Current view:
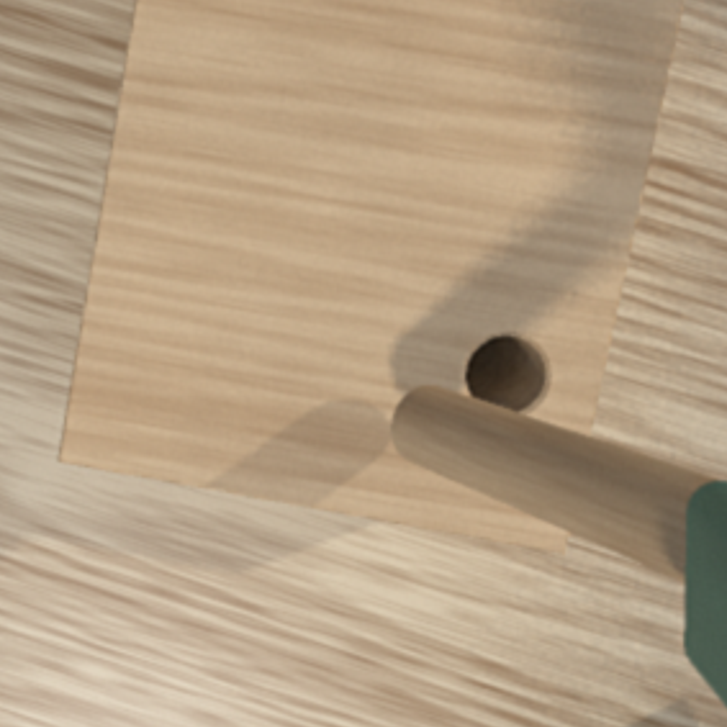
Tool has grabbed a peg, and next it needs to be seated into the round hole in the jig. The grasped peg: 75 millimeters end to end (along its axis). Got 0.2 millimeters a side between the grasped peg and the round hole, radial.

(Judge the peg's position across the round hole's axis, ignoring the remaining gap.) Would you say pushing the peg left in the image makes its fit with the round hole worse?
Yes
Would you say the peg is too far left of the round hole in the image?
Yes
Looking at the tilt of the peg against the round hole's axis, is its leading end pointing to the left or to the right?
left
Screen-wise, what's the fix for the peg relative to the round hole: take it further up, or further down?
Take it further up on the screen.
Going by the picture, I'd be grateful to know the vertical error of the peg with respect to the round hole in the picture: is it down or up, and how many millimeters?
Down, 5 mm
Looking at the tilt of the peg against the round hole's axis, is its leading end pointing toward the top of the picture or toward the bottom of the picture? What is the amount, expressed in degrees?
2 degrees up
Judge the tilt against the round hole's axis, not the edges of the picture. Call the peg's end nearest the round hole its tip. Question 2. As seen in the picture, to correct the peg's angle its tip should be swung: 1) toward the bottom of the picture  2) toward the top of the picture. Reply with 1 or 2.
1
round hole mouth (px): [506, 375]
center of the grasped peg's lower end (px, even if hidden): [420, 422]
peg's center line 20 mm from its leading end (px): [523, 462]
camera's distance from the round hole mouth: 17.0 cm
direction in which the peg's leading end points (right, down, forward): [-0.37, -0.15, 0.92]
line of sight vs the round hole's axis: 14 degrees
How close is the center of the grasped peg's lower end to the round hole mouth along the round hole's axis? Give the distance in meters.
Can't tell exactly when looking along the axis: probably 0.000 to 0.011 m. A side view would settle it.
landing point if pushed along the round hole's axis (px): [411, 410]
